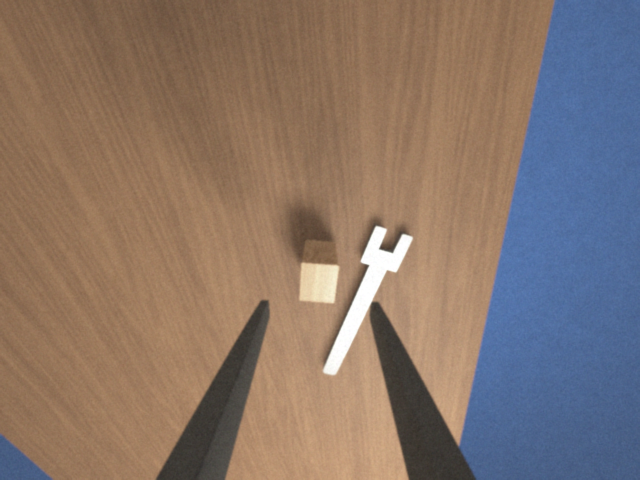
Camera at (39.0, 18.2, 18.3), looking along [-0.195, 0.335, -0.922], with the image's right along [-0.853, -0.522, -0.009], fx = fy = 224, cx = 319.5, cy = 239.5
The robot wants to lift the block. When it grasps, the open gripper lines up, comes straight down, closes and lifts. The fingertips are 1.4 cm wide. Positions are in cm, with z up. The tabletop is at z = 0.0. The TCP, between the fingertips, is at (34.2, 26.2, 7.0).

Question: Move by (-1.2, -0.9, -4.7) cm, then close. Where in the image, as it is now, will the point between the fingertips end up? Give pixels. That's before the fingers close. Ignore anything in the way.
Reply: (338, 268)

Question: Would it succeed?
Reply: Yes
